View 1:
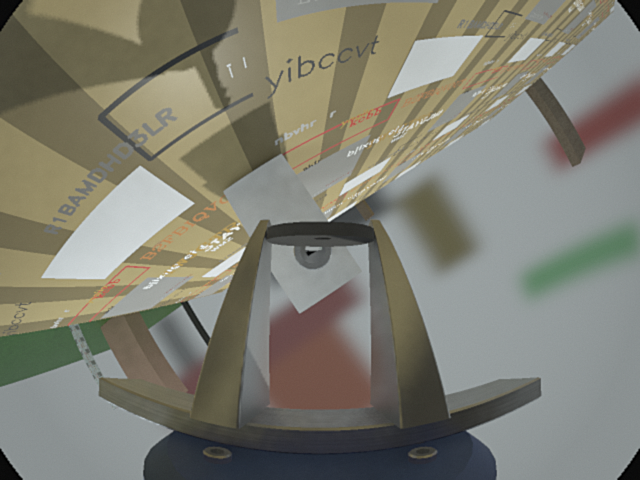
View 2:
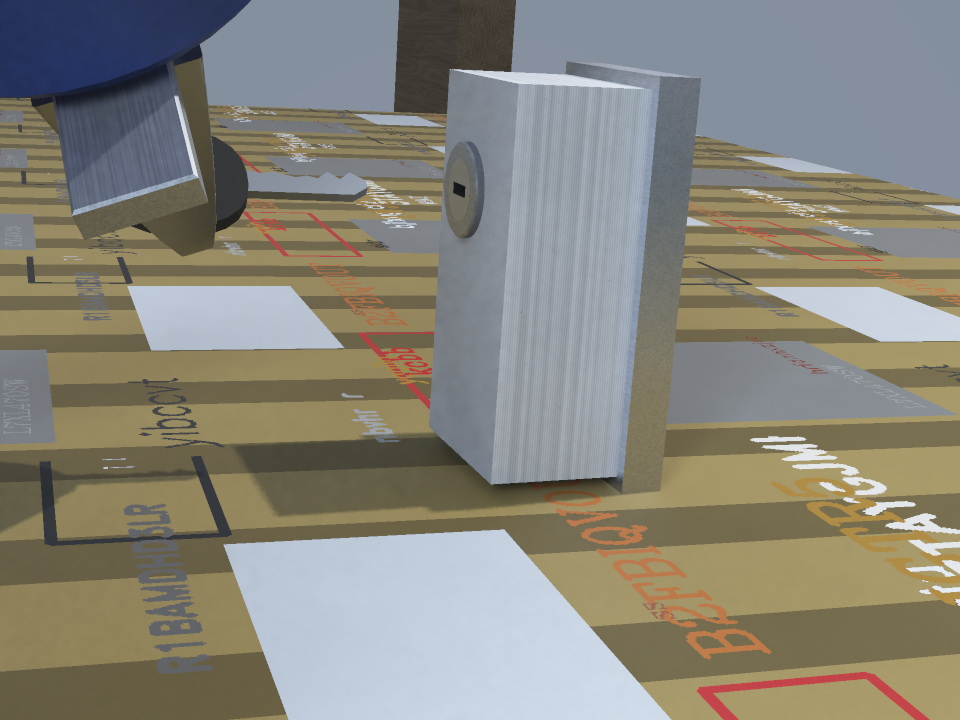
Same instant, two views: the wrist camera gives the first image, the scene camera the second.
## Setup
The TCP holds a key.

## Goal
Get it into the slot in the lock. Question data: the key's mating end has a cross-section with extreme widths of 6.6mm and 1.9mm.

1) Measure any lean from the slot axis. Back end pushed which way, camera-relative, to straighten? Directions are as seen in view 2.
Toward the camera.
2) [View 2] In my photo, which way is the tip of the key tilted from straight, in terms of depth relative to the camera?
Toward the camera
